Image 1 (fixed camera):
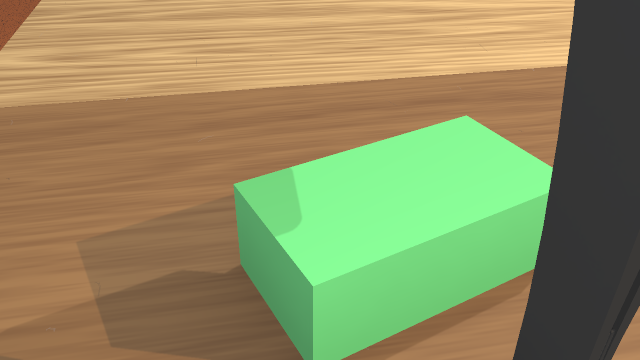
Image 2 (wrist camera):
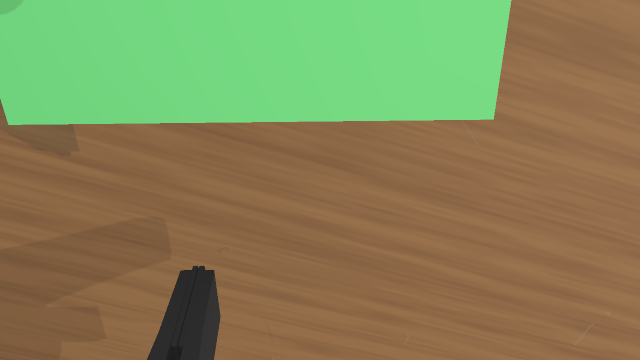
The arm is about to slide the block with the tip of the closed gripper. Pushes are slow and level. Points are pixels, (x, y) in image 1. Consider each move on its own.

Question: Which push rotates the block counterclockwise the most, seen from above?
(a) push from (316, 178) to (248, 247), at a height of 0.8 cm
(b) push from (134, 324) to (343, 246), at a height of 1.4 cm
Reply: (a)
